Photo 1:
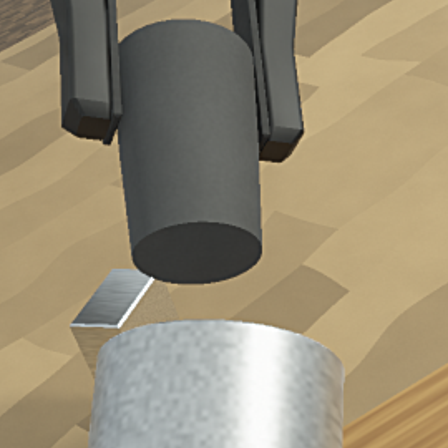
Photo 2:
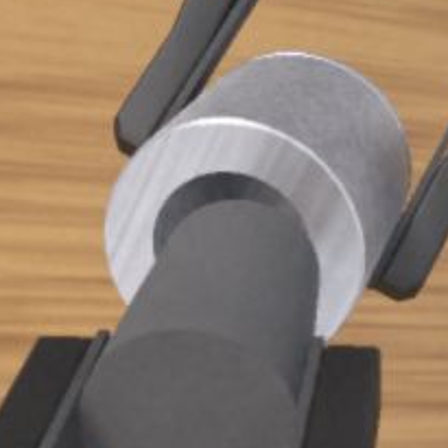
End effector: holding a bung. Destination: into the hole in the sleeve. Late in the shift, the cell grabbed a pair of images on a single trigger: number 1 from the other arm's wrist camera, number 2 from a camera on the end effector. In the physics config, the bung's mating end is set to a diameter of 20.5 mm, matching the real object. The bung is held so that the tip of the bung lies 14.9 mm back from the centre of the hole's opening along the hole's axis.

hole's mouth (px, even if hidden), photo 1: (222, 366)
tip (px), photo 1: (197, 254)
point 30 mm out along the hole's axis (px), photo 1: (234, 182)
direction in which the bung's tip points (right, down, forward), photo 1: [0.13, 0.91, -0.40]
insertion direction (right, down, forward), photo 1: [-0.01, 0.93, -0.37]
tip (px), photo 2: (242, 271)
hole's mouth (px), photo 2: (231, 250)
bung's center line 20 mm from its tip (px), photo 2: (212, 358)
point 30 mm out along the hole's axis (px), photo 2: (155, 348)
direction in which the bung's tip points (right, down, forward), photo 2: [0.04, -0.40, 0.92]
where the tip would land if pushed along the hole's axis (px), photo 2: (273, 228)
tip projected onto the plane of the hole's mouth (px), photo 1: (190, 351)

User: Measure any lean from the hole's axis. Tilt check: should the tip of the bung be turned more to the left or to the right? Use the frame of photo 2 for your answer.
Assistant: right

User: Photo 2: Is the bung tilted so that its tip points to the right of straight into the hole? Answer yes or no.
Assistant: no

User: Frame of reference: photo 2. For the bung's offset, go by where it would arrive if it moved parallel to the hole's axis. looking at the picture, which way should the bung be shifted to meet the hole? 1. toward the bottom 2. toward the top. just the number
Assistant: 1

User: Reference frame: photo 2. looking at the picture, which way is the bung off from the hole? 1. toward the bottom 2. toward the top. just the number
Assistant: 2

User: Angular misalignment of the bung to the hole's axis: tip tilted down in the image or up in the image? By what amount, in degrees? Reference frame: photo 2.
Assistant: 5 degrees up

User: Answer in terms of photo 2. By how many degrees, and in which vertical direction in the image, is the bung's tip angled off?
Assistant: 5° up
